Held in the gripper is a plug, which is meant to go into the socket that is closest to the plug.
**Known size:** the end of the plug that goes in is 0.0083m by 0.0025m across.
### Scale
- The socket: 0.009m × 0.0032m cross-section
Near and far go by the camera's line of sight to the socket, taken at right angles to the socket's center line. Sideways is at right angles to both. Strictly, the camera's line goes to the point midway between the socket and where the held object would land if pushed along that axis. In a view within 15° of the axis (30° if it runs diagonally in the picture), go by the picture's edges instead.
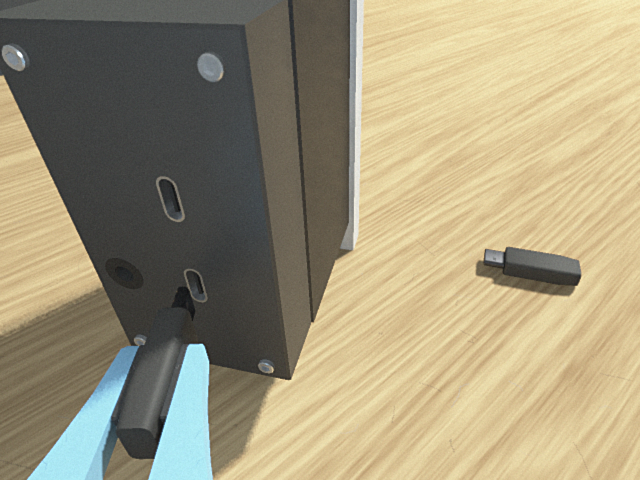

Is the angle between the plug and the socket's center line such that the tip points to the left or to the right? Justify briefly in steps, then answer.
Tip at [186, 299]
30 mm back along its center line: [141, 437]
If it were straight, that would be at [96, 433]
The difference has a component of 39.7 px to the right
At about 6.44 px/mm, that's 39.7 / 6.44 = 6.2 mm
Its tail end leans asin(6.2 / 30) = 12° that way, so its tip points to the left
Answer: left
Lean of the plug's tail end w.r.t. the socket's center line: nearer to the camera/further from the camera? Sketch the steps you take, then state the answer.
If it were straight, the plug would be seen about 56° from end-on
It's seen about 48° from end-on
Its tail end leans 56 - 48 = 8° nearer to the camera, so its tip points further from the camera
Answer: nearer
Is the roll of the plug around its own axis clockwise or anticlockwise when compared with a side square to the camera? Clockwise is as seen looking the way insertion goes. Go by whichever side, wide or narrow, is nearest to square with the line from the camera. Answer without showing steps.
anticlockwise
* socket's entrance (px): [195, 285]
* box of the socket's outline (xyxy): [186, 270, 205, 300]
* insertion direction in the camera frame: [0.25, -0.61, 0.75]
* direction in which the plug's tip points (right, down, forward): [-0.01, -0.61, 0.79]
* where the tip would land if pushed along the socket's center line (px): [196, 285]
